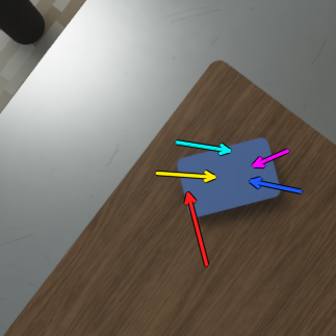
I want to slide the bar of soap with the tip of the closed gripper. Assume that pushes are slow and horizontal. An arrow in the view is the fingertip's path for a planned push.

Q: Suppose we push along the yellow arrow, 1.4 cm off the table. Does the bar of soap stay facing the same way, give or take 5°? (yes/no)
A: yes

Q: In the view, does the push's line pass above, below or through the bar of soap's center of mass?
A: Through it

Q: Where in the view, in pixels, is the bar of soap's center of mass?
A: (227, 177)
